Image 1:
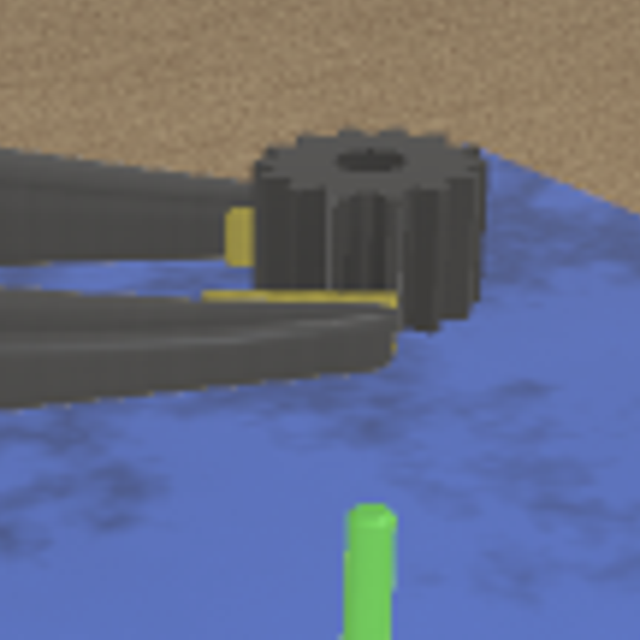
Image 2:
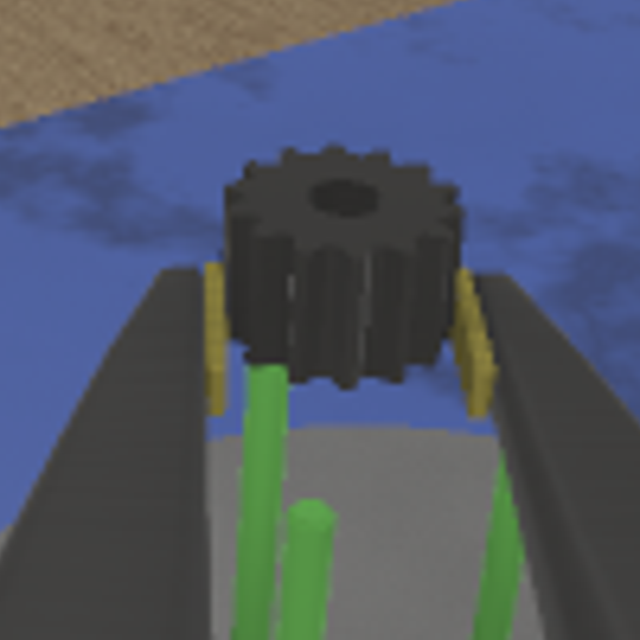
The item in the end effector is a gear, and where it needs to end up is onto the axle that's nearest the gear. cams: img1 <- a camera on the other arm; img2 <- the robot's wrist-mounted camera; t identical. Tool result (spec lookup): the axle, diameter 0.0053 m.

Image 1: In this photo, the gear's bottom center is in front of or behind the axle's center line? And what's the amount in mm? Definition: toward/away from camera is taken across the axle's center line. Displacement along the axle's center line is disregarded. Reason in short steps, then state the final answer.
Image 1: bottom at (365, 299), axle at (371, 510)
Image 2: bottom at (335, 325), axle at (311, 510)
Let g be the gap along the axis, d the offset away from image 1's camera, and s the offset to the right in image 1
s ≈ -1.5 mm
In image 1 it looks 21.0 mm out along the axis: 0.9 g + 0.44 d = 21.0
In image 2 it looks 0.8 mm across the axis (right is positive): -0.99 d - 0.14 s = 0.8
Solving: g = 23.6 mm, d = -0.6 mm
Answer: In front, 0.6 mm
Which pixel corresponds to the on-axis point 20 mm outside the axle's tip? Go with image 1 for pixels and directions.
(379, 331)
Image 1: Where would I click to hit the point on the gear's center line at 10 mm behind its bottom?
(368, 201)
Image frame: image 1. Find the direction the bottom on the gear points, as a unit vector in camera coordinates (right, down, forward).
[0.05, 0.83, 0.55]
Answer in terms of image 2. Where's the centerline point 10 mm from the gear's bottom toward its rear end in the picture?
(342, 235)
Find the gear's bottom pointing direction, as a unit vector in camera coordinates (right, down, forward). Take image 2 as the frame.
[-0.01, 0.90, 0.43]
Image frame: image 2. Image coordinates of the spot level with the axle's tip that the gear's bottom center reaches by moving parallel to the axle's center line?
(318, 518)
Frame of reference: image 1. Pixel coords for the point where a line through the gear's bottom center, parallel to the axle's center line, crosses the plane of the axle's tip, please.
(356, 512)
